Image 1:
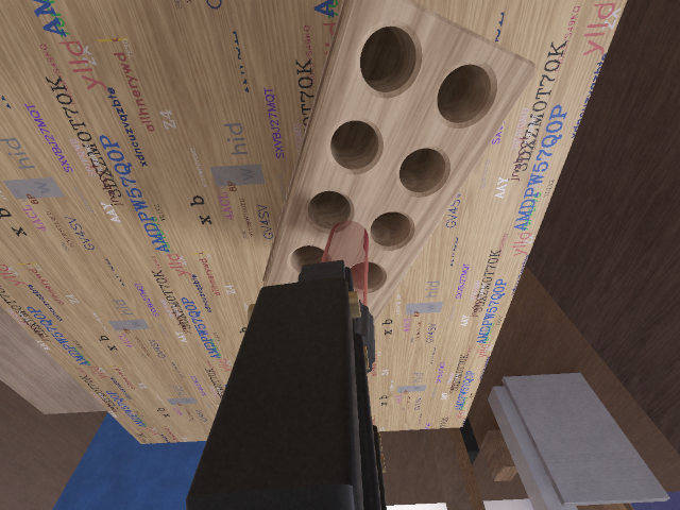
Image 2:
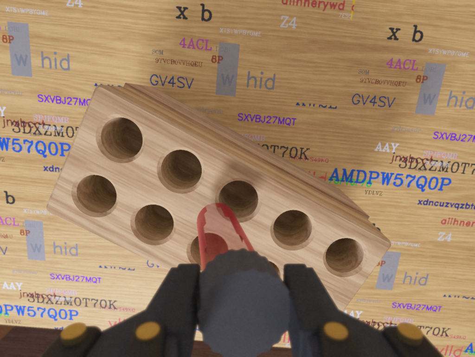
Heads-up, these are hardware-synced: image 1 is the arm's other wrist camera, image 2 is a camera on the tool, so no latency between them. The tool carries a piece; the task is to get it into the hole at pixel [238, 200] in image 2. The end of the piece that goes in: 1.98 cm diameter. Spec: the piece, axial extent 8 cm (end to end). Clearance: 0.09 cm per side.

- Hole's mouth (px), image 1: x=329, y=212
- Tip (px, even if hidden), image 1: x=348, y=238
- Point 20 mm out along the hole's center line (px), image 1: x=329, y=233
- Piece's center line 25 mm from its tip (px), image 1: x=344, y=261
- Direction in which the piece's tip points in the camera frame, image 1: [0.09, -0.45, 0.89]
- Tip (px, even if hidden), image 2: x=216, y=221
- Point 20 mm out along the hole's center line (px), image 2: x=237, y=214
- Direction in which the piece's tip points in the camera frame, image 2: [-0.18, -0.14, 0.97]
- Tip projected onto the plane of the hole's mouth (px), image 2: x=217, y=214
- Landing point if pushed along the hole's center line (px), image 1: x=348, y=229
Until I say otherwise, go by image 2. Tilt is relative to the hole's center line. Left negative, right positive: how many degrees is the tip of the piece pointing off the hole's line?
-10°
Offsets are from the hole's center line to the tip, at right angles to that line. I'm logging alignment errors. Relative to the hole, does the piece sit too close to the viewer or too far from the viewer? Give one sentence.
It sits too far from the viewer.
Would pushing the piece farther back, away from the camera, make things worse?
Yes
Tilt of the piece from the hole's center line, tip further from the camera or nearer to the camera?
Further
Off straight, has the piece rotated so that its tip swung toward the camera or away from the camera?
Away from the camera
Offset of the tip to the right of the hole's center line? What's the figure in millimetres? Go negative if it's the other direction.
-10.0
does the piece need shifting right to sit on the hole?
yes
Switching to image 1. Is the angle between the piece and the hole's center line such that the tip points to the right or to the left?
Right
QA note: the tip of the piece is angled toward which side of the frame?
Right
